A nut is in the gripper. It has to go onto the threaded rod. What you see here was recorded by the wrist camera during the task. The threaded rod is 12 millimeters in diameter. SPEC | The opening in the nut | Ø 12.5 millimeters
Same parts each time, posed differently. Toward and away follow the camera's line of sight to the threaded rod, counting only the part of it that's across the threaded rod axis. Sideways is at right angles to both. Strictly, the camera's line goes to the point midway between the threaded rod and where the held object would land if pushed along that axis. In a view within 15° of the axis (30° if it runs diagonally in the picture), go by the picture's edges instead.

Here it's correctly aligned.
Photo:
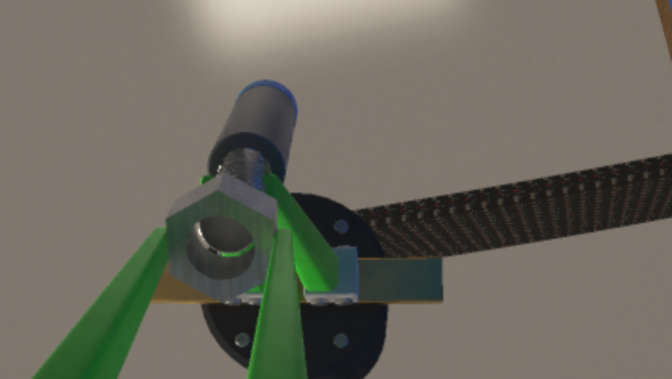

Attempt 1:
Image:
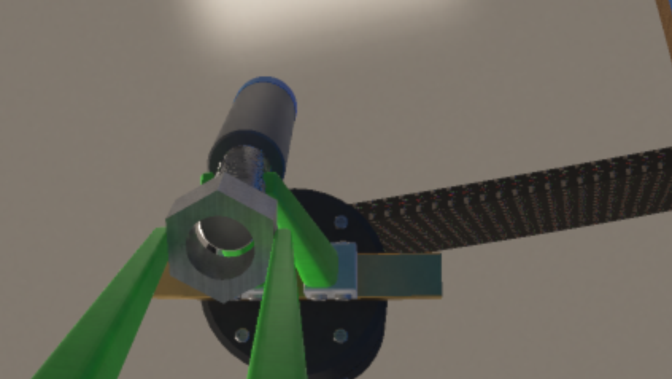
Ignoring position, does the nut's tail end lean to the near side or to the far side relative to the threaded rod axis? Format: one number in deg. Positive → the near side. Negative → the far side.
0
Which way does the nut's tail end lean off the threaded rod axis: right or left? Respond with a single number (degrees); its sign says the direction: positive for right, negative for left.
0
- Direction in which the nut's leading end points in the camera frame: [0.04, -0.28, 0.96]

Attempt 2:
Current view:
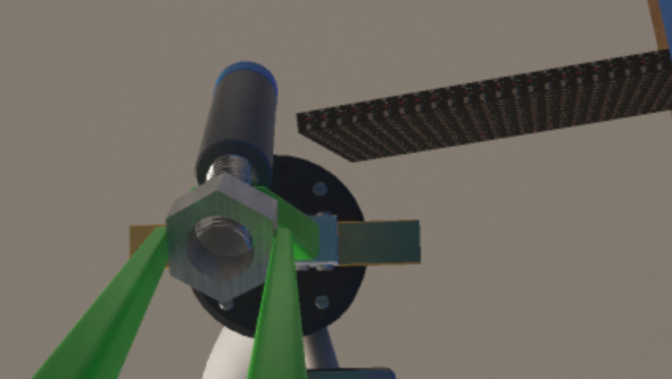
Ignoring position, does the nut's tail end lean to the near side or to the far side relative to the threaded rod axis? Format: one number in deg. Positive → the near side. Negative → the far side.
7
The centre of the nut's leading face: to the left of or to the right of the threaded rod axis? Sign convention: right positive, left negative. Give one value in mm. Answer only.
0.5
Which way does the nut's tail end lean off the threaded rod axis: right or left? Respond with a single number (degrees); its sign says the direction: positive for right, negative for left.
-4
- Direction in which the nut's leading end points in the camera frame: [0.04, -0.28, 0.96]

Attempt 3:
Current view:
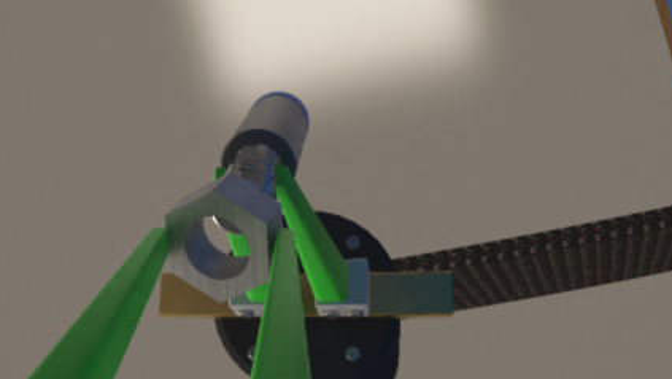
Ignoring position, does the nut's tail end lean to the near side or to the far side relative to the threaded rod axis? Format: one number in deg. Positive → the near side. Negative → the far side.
-9
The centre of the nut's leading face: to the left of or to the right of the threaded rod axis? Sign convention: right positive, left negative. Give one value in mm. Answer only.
0.6
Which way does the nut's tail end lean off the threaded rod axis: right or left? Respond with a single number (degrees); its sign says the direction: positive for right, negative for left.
-7
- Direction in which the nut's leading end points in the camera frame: [0.24, -0.29, 0.93]
